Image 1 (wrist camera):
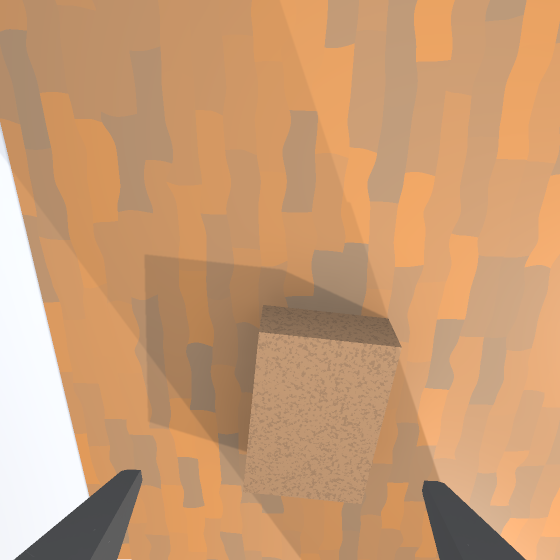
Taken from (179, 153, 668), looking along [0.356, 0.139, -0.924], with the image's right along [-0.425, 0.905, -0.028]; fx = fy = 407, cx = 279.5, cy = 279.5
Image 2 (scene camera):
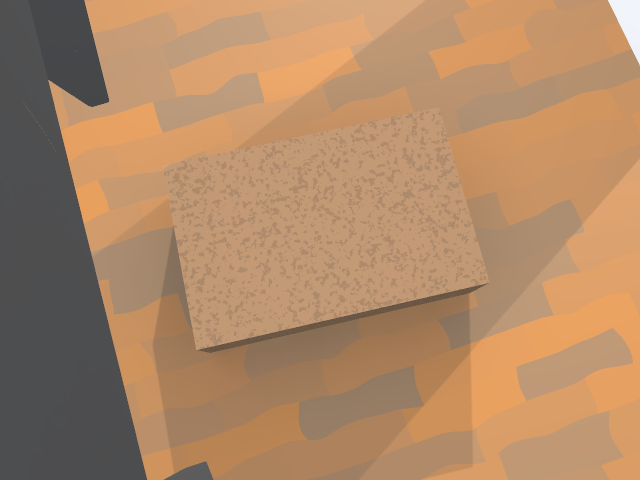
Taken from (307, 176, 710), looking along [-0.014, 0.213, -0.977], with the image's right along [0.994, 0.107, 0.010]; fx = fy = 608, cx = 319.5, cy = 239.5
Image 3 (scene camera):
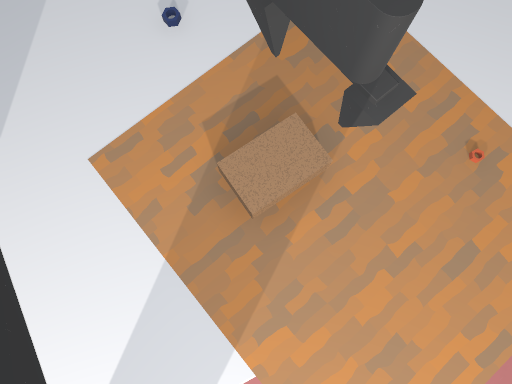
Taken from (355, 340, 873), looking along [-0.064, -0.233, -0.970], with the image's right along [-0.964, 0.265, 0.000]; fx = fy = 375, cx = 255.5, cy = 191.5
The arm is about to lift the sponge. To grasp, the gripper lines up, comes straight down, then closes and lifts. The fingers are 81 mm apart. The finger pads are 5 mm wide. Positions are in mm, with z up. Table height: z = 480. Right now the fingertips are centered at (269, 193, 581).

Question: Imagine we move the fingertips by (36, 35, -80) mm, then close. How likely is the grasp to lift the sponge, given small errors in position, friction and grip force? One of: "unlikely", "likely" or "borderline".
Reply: likely
